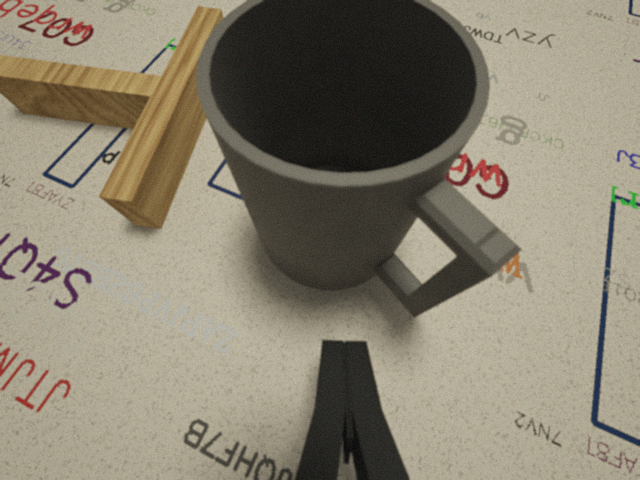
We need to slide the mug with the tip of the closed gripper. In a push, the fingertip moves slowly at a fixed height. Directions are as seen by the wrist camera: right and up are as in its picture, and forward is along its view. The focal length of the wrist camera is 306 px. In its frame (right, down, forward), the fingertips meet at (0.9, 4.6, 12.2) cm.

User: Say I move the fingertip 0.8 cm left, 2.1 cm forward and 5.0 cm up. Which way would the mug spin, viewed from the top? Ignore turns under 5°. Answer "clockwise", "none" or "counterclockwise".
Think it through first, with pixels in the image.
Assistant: The push goes from (343, 354) to (322, 230).
In the image, it goes mostly up.
The center of mass is at (341, 188). Projected to the push's height, it's at (339, 204).
The push's line passes left of the center of mass.
Pushing up, left of the center of mass, turns it clockwise.
Answer: clockwise
